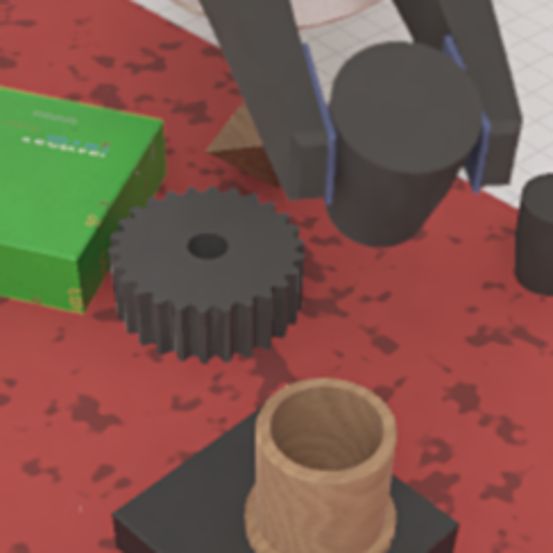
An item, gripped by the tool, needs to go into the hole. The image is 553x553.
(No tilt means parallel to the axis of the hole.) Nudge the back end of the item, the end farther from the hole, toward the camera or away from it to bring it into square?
Away from it
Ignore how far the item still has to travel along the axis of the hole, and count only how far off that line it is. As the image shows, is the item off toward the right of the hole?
Yes
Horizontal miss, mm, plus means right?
5 mm
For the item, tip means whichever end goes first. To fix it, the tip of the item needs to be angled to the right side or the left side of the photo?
It needs to be angled to the right side.
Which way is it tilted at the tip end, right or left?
left
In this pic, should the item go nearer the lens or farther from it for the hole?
Nearer
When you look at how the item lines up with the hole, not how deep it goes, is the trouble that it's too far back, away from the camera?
Yes
